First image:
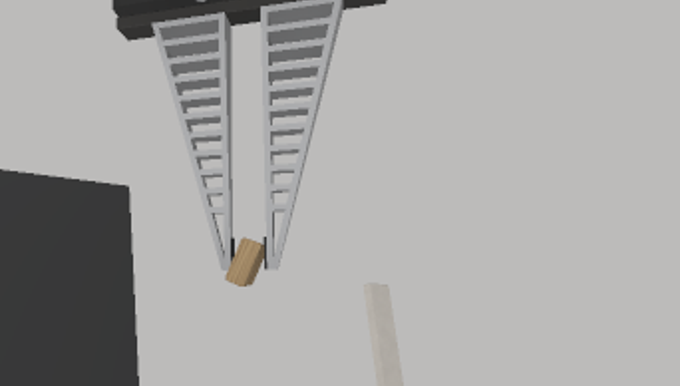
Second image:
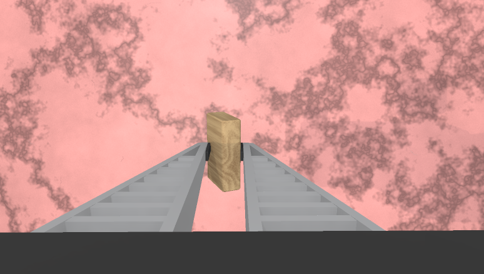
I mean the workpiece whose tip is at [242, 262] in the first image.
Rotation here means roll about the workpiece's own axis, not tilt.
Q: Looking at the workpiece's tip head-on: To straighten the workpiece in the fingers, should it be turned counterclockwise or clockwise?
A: counterclockwise

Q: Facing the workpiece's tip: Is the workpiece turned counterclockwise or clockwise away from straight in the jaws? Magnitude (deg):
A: clockwise, 23°

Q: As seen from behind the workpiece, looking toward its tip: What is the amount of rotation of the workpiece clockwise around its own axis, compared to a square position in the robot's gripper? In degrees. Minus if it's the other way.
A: -23
